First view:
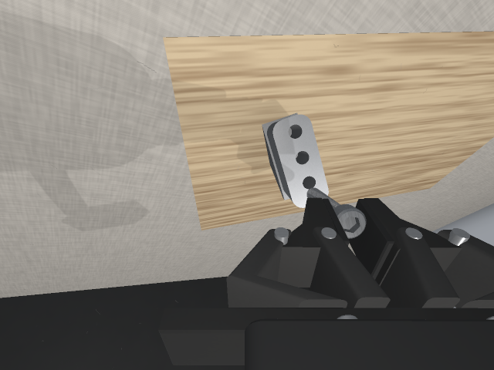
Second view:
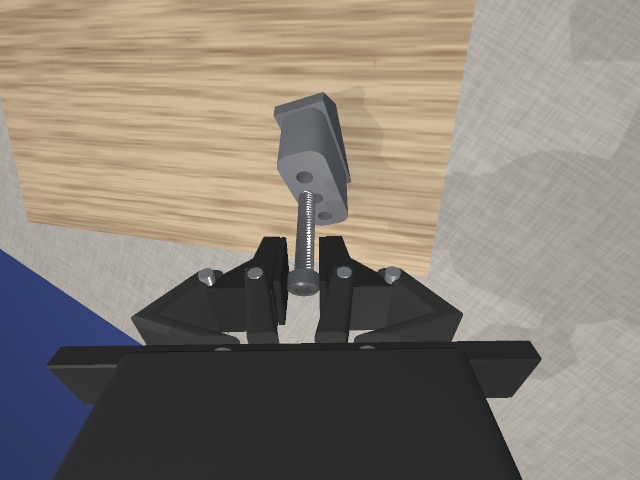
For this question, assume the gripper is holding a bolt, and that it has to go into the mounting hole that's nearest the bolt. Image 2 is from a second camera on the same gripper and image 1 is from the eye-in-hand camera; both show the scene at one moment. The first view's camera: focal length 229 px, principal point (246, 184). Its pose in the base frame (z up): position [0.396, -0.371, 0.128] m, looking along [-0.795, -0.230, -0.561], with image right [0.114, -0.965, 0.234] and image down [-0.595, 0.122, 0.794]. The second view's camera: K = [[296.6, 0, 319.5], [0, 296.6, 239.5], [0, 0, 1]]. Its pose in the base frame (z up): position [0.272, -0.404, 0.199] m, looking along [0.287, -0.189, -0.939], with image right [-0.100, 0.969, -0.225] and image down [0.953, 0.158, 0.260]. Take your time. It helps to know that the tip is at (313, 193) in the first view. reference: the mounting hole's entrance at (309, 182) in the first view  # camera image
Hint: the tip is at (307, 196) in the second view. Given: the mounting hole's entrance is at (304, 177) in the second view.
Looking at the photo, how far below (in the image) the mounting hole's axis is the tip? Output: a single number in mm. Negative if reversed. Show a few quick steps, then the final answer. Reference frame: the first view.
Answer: Tip at (313, 193), mounting hole at (309, 182)
Gap along the axis ≈ 15.1 mm
Pushed straight in, it lands at (305, 188)
Its miss has a component of 5.3 px down in the image
Scale that way ≈ 1.52 px/mm
Offset = 5.3 / 1.52 = 3.5 mm
Answer: +3.5
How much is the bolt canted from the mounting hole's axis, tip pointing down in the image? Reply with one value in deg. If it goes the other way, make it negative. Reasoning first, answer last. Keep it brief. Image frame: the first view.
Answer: Tip at (313, 193)
30 mm back along its center line: (333, 210)
If it were straight, that would be at (333, 210)
The difference has a component of 0.0 px up in the image
At about 2.12 px/mm, that's 0.0 / 2.12 = 0.0 mm
Its back end leans asin(0.0 / 30) = 0° that way
Answer: 0
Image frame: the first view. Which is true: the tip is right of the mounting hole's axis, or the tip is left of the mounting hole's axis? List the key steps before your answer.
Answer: Tip at (313, 193), mounting hole at (309, 182)
Gap along the axis ≈ 15.1 mm
Pushed straight in, it lands at (305, 188)
Its miss has a component of 3.1 px left
Scale that way ≈ 1.55 px/mm
Offset = 3.1 / 1.55 = 2.0 mm
Answer: left
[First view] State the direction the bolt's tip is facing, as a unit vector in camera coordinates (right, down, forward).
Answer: [-0.03, -0.21, 0.98]
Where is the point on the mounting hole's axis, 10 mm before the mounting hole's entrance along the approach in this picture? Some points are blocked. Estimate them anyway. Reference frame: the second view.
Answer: (303, 192)
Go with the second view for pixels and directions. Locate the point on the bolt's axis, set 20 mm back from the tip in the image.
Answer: (305, 232)
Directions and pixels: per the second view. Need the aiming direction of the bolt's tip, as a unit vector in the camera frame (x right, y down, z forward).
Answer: [0.01, -0.85, 0.53]
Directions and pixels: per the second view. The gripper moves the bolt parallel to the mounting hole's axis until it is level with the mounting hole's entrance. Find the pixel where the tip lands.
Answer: (308, 172)
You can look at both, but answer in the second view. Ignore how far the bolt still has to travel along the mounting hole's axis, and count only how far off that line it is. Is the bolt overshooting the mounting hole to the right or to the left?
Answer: right
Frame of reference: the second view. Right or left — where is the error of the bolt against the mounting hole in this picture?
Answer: Right
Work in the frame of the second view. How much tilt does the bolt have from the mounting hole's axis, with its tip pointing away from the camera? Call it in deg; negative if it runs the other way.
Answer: 0
